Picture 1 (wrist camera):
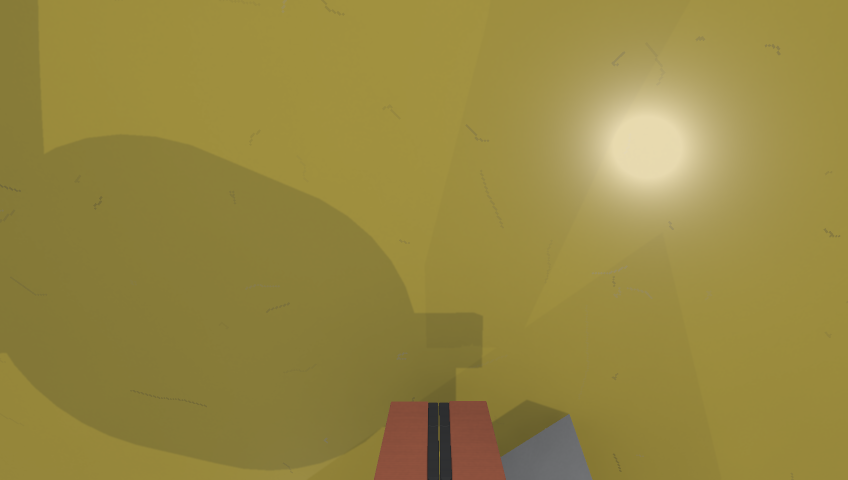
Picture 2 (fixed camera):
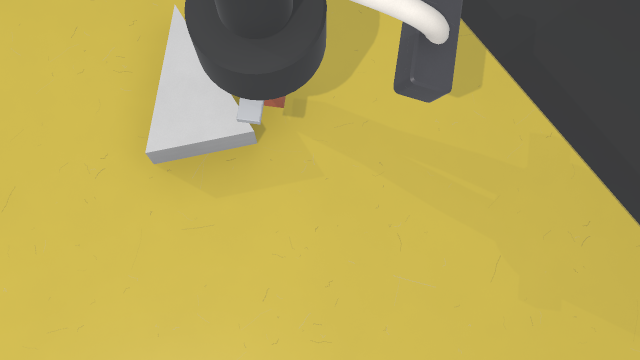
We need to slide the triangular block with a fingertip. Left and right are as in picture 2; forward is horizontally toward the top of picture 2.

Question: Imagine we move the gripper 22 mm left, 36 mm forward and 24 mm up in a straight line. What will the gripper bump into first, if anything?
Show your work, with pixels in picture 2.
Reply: Path of the gripper's tip: [270, 91] to [236, 30]
Height above the table: 16 mm to 39 mm
Nothing is in the way.
Answer: Nothing
